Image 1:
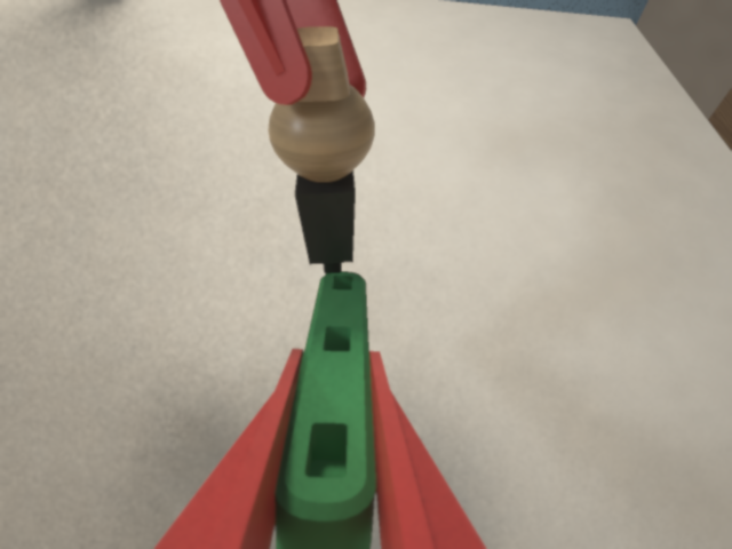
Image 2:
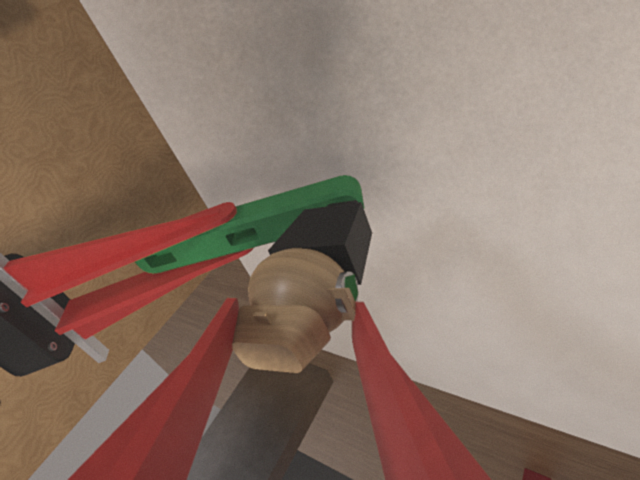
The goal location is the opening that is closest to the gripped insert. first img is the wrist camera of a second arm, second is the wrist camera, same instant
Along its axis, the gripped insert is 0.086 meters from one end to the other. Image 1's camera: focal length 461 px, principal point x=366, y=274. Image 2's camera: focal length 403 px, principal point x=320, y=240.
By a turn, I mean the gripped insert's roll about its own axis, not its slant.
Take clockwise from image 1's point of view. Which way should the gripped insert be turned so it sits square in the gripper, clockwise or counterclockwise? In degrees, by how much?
clockwise, 25 degrees
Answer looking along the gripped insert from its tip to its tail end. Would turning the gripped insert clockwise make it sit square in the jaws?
no
